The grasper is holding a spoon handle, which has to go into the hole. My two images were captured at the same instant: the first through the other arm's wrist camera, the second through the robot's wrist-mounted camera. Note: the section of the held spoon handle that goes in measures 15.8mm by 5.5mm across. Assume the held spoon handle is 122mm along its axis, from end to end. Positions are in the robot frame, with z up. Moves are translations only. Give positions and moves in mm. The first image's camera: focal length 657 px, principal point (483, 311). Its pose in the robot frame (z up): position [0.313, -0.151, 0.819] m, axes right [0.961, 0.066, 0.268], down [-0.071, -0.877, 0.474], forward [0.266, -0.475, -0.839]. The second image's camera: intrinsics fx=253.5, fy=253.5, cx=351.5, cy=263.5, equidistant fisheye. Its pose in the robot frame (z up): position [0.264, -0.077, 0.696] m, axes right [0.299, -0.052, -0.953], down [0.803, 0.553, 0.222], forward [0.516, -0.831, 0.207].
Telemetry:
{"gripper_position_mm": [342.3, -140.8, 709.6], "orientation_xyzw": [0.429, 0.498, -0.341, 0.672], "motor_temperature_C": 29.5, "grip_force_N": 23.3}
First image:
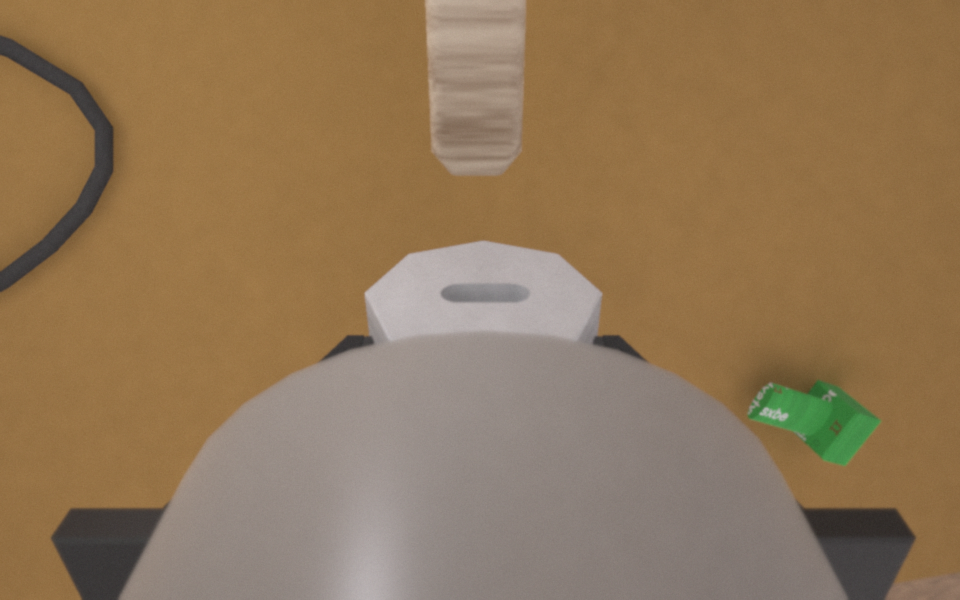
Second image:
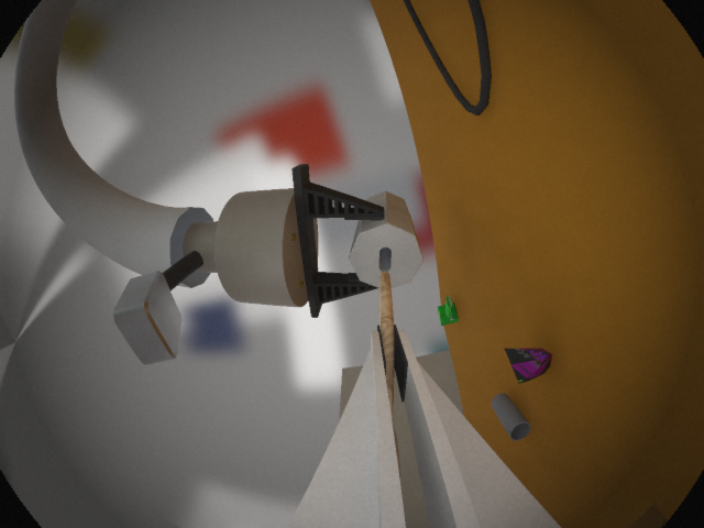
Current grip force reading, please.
23.3 N

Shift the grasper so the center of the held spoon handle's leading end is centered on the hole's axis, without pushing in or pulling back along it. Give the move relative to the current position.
[1.7, 0.1, -0.2]
